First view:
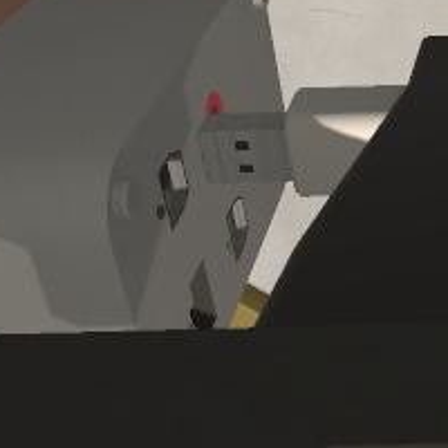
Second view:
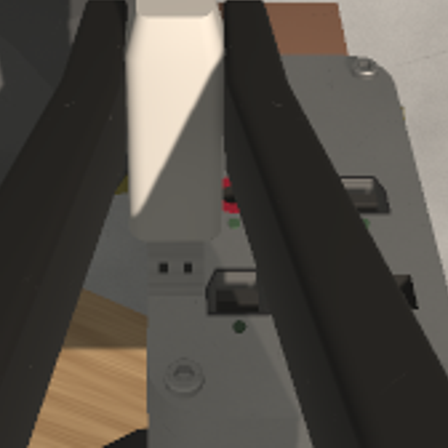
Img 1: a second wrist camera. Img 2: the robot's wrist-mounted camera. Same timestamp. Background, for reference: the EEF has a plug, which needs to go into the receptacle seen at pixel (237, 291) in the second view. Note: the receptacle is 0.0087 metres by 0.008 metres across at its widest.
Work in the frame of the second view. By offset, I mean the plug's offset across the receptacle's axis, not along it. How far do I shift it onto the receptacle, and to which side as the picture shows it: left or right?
9 mm to the right
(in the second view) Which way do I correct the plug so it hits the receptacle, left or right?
right
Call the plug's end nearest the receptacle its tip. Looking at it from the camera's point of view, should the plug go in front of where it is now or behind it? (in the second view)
behind
